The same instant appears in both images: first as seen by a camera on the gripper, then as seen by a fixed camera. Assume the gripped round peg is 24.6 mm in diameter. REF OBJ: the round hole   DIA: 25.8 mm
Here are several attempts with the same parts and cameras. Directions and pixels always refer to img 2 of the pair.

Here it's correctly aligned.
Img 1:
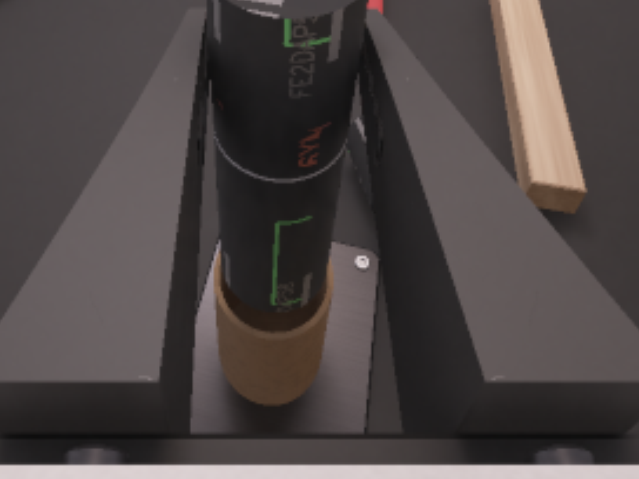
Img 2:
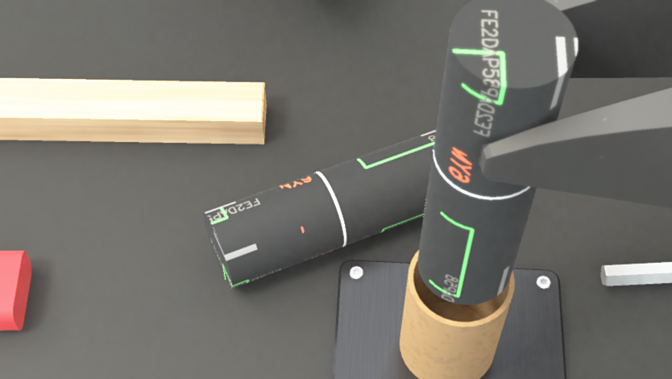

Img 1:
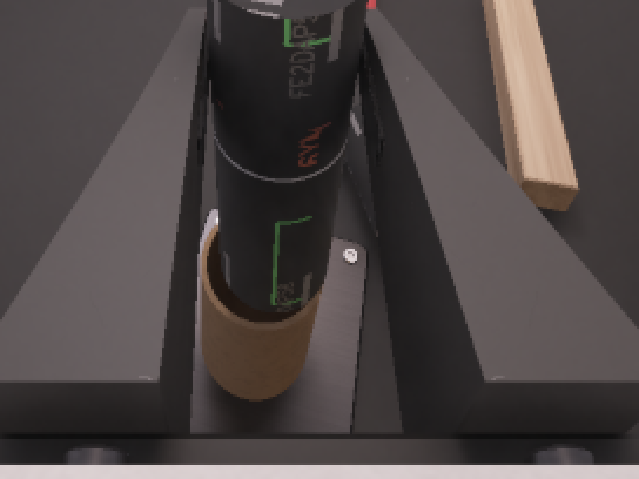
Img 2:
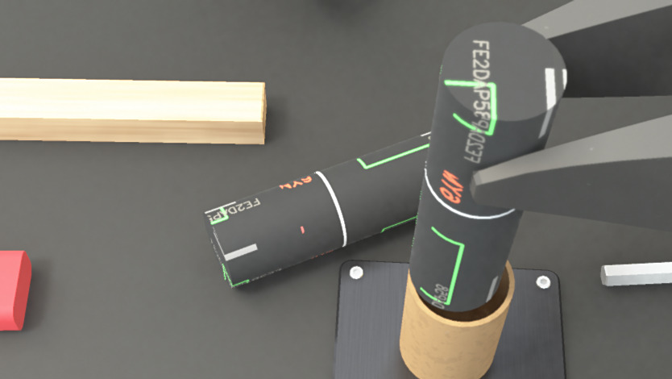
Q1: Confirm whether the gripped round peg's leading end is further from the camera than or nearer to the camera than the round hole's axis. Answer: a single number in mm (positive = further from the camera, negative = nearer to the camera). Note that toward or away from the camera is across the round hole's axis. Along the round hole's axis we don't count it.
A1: 1.8

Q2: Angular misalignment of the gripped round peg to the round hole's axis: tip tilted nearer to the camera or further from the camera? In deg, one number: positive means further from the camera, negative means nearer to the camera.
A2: 2
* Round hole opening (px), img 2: (461, 278)
